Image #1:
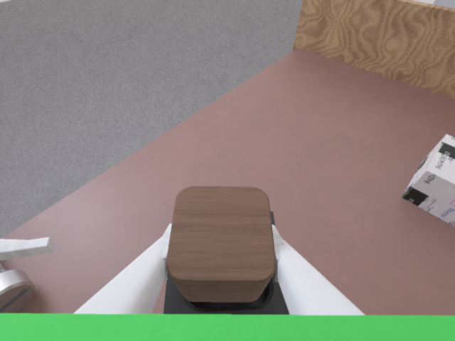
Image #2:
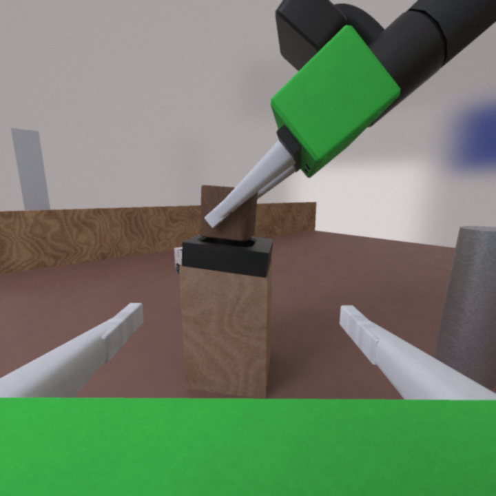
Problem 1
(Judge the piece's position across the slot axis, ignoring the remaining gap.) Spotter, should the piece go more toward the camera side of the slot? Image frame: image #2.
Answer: No
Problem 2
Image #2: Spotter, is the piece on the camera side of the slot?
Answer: Yes
